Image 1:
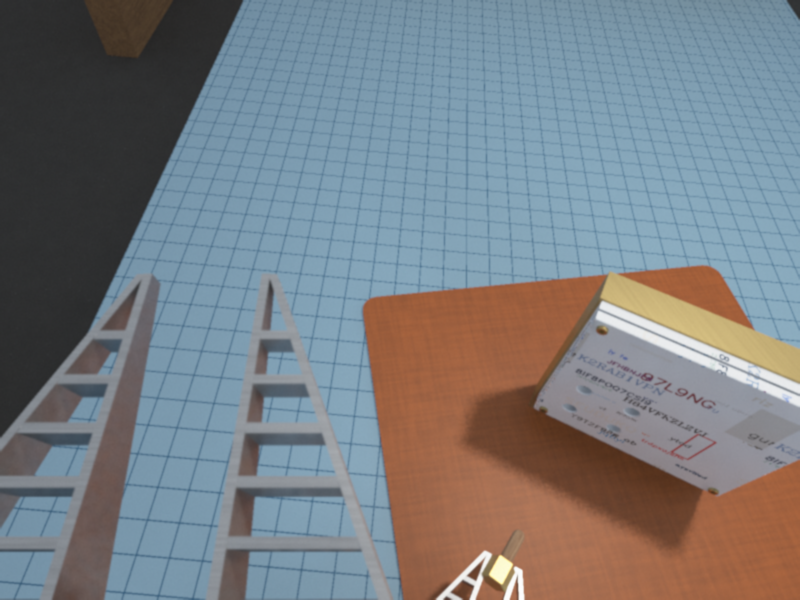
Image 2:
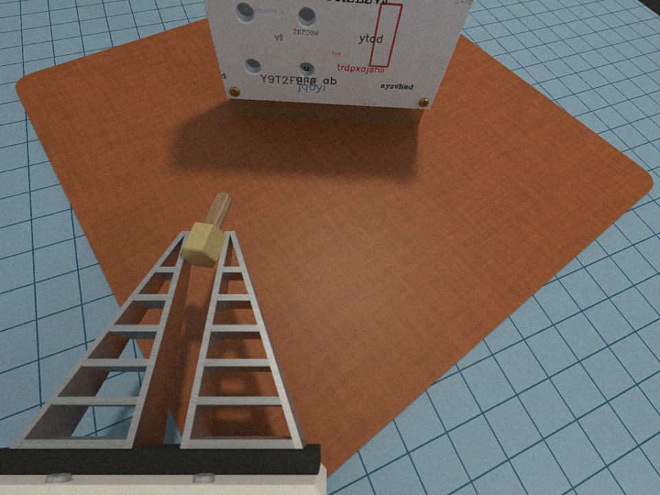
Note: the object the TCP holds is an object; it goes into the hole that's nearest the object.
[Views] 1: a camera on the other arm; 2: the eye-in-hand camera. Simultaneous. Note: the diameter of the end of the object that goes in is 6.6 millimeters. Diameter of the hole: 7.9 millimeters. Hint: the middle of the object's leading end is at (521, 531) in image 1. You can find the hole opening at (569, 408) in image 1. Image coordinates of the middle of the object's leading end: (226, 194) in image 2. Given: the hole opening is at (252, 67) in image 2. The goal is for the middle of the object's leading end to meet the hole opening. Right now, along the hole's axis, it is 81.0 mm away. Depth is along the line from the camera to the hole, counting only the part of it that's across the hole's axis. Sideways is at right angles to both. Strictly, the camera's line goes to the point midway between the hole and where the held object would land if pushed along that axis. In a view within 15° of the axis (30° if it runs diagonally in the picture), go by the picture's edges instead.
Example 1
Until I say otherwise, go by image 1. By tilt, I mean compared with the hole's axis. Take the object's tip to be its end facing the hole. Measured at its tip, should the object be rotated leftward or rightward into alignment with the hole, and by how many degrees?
Leftward, 8°
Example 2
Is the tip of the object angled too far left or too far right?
Too far right
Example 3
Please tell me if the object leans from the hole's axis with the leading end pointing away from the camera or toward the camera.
away
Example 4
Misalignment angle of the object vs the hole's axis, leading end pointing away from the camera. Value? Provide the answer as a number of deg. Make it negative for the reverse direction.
8
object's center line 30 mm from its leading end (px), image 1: (494, 580)
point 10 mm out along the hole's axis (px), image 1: (564, 421)
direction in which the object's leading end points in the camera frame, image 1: [0.58, -0.58, 0.57]
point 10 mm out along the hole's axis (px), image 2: (250, 79)
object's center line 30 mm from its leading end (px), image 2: (199, 255)
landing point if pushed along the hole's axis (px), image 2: (247, 66)
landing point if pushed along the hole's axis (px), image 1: (565, 406)
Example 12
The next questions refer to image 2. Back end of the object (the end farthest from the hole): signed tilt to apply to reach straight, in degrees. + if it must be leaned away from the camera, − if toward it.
4°
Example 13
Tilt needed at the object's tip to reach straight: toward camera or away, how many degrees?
Toward, 4°
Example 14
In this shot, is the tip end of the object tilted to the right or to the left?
It's tilted to the right.
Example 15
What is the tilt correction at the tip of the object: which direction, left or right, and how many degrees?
Left, 11°
